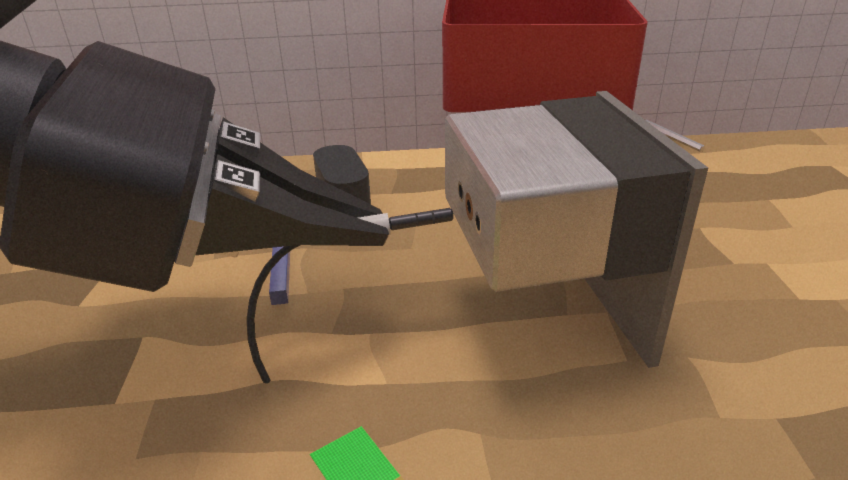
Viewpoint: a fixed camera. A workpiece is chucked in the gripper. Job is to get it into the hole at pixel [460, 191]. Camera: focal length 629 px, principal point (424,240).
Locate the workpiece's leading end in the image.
(452,214)
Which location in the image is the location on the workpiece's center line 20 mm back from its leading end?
(410,220)
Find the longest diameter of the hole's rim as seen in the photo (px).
15
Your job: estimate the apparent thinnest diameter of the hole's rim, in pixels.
3
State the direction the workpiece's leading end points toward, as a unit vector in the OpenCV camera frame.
[0.98, -0.16, 0.08]
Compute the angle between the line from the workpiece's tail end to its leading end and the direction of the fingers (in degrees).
29
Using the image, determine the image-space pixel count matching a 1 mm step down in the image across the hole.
2.2
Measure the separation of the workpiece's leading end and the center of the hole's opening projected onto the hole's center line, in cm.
0.29
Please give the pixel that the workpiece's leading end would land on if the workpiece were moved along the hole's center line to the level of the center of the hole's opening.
(458,213)
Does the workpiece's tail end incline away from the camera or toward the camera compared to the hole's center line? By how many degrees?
5° away
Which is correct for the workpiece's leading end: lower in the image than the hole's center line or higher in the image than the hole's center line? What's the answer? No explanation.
Lower
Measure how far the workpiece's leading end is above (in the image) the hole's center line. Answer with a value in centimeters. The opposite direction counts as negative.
-0.97
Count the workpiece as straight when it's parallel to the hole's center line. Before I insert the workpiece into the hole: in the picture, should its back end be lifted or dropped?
Lifted
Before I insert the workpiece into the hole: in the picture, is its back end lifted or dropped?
Dropped
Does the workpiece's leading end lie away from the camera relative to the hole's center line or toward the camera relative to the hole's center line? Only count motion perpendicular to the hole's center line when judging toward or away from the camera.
Away
